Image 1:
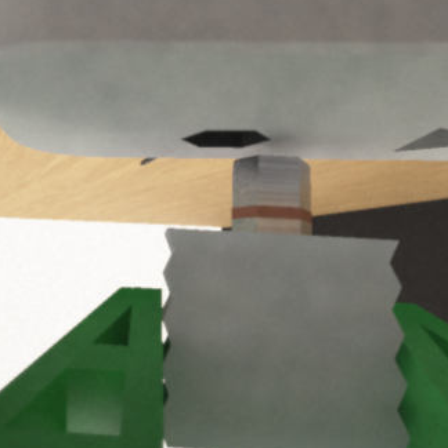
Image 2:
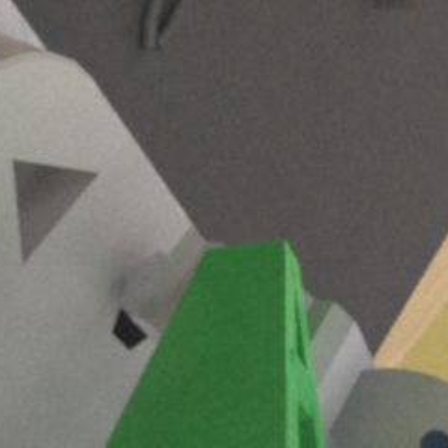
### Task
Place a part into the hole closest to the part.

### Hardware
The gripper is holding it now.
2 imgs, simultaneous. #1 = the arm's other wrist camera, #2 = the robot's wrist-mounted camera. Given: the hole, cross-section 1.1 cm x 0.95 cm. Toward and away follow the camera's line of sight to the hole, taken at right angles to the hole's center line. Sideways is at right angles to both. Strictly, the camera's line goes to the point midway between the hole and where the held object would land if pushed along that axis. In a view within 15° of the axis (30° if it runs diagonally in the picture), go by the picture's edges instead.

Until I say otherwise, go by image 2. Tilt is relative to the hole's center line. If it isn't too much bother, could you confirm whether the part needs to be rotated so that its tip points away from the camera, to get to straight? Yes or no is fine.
Yes
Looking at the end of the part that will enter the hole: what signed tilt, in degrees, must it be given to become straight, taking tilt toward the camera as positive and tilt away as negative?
-3°
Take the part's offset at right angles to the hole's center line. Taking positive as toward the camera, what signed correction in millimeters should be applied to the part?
-5.4 mm
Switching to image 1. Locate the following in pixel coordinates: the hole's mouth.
[225, 139]
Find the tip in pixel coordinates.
[271, 161]
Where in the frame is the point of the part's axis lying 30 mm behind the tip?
[271, 431]
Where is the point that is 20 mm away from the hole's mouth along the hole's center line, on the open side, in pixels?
[230, 313]
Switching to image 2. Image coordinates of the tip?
[145, 285]
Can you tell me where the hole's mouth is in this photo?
[143, 310]
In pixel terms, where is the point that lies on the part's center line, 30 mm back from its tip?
[346, 410]
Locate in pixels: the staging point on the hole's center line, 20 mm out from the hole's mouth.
[259, 384]
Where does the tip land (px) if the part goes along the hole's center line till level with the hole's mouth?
[133, 278]
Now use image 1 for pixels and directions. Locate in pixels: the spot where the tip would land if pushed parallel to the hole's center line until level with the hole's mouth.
[270, 142]
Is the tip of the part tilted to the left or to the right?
The tip is tilted to the right.
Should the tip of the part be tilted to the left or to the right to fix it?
The tip should be tilted to the left.
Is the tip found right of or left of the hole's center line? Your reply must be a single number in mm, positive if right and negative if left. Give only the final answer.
5.4
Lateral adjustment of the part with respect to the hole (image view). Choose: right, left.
Left
